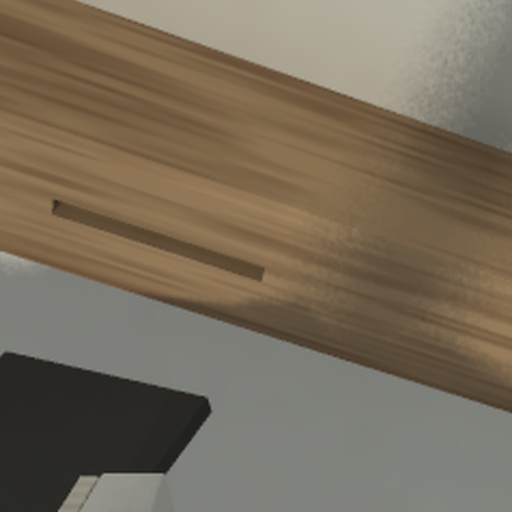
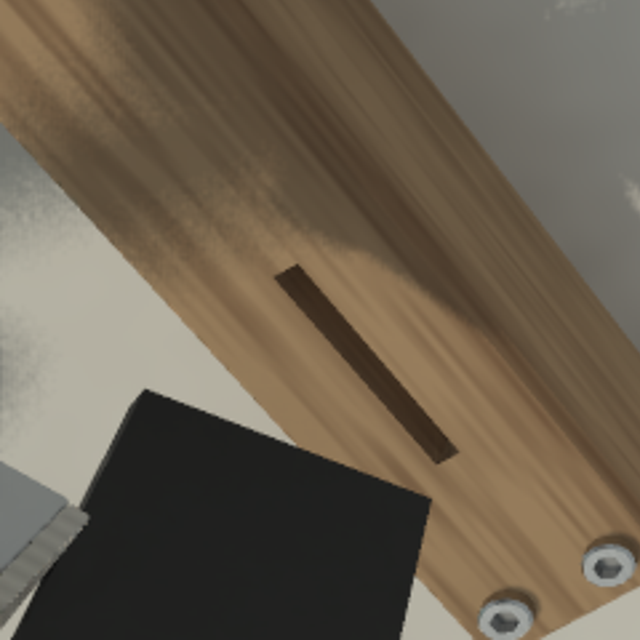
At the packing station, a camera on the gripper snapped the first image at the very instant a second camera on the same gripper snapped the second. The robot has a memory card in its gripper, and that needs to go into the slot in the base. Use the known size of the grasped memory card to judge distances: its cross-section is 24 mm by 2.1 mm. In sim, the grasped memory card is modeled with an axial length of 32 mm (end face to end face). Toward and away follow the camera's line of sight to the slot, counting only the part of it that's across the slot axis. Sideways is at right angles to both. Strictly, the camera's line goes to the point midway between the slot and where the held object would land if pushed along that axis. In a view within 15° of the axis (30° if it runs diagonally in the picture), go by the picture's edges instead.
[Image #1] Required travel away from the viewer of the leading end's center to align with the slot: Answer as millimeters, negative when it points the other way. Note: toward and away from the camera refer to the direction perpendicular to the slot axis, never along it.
0
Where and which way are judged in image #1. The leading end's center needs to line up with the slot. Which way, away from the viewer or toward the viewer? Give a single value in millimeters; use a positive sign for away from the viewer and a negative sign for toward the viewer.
0
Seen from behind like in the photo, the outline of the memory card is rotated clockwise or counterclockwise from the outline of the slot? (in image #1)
counterclockwise
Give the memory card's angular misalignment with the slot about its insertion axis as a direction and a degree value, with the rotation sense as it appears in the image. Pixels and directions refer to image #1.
anticlockwise 22 deg
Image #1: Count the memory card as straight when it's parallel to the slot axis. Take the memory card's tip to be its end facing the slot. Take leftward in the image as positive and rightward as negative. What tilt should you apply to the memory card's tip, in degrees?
9°
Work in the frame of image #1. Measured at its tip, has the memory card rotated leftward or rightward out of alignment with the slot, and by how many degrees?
Rightward, 9°
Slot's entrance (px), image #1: (159, 241)
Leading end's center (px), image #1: (108, 379)
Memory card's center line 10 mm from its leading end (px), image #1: (38, 460)
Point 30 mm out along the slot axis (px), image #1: (7, 475)
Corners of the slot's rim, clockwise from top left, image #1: (53, 198), (265, 267), (261, 282), (51, 214)
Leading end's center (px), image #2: (289, 452)
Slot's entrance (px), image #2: (369, 367)
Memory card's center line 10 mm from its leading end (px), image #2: (255, 547)
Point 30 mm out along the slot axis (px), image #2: (236, 594)
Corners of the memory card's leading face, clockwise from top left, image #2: (145, 386), (432, 496), (418, 512), (130, 404)
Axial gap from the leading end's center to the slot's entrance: 17 mm
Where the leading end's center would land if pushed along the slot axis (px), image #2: (360, 338)
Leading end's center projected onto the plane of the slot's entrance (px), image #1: (184, 256)
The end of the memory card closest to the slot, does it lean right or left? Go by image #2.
It leans left.
